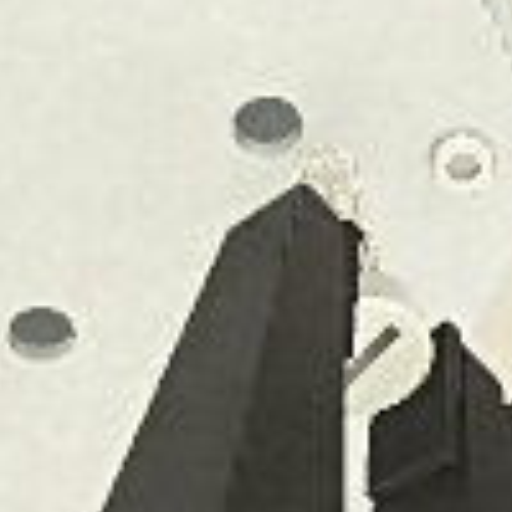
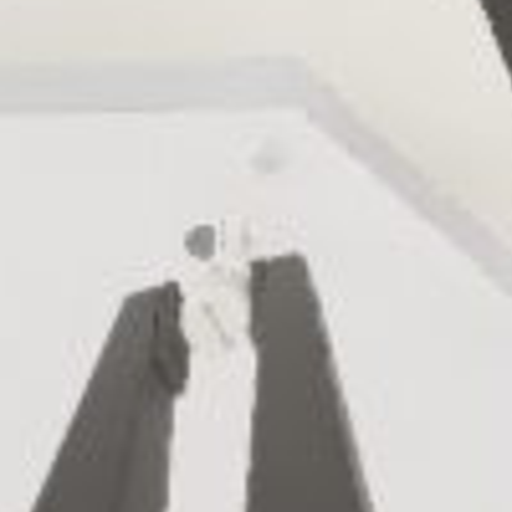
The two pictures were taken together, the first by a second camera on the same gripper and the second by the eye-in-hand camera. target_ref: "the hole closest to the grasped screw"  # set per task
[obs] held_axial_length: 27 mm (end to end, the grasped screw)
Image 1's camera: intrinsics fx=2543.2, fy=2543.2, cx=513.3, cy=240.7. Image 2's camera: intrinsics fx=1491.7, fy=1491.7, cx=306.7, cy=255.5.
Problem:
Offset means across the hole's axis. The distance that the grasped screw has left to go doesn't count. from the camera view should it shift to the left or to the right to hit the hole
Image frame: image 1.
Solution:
to the left
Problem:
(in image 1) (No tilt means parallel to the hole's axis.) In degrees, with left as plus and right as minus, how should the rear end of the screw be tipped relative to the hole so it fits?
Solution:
+3°
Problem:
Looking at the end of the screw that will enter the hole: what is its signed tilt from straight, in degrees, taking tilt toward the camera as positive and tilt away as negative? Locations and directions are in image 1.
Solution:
-4°
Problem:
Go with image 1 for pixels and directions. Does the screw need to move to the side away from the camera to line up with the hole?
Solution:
No
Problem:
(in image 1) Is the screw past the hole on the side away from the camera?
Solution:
Yes
